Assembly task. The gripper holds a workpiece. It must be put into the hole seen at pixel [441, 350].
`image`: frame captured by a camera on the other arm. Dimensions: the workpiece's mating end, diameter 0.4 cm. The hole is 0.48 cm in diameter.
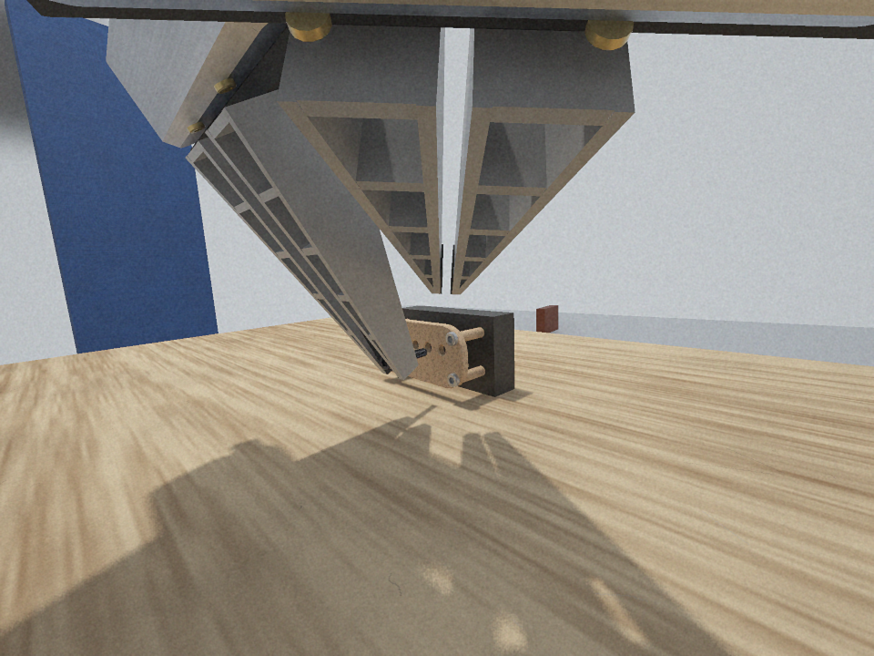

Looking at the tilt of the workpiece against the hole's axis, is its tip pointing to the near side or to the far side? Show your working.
Tip at x=423, y=352
20 mm back along its center line: x=398, y=358
If it were straight, that would be at x=388, y=360
The difference has a component of 8.3 px to the near side
At about 1.32 px/mm, that's 8.3 / 1.32 = 6.3 mm
Its back end leans asin(6.3 / 20) = 18° that way, so its tip points to the far side
=> far side

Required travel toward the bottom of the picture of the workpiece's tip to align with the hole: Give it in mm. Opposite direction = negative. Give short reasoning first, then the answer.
Tip at x=423, y=352, hole at x=441, y=350
Gap along the axis ≈ 7.4 mm
Pushed straight in, it lands at x=435, y=349
Its miss has a component of 2.3 px toward the top of the picture
Scale that way ≈ 2.11 px/mm
Offset = 2.3 / 2.11 = 1.1 mm
=> 1.1

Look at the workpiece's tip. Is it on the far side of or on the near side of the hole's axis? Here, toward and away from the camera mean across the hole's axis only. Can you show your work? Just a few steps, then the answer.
Tip at x=423, y=352, hole at x=441, y=350
Gap along the axis ≈ 7.4 mm
Pushed straight in, it lands at x=435, y=349
Its miss has a component of 5.5 px to the far side
Scale that way ≈ 1.38 px/mm
Offset = 5.5 / 1.38 = 4.0 mm
=> far side
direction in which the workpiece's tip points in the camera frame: [0.50, -0.08, 0.86]
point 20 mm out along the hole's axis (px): x=408, y=358
